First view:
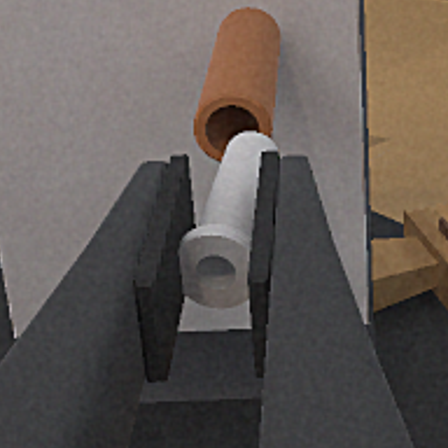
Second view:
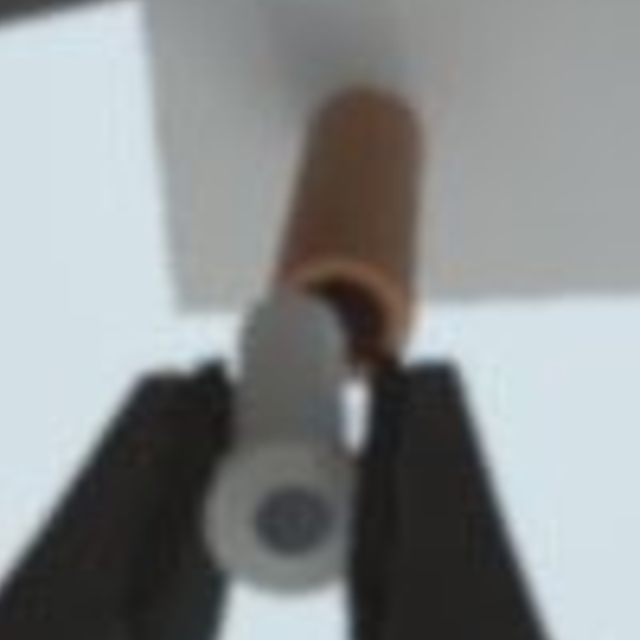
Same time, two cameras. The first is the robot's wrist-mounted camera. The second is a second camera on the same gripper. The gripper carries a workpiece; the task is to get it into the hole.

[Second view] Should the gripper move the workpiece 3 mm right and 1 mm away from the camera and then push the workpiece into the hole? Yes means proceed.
No. Swing the workpiece's back end 5° left and 4° away from the camera, pivoting on its tip. Then make that move, and push it straight in.
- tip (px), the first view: (252,155)
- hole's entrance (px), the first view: (232,130)
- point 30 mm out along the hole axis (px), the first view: (209,257)
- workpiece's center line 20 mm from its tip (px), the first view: (223,248)
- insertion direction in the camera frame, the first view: [0.00, -0.35, 0.93]
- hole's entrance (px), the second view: (338,323)
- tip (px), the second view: (289,340)
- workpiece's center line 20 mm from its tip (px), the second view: (292,483)
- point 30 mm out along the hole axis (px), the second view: (301,569)
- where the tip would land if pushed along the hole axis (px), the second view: (295,307)
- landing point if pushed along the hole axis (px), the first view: (254,138)
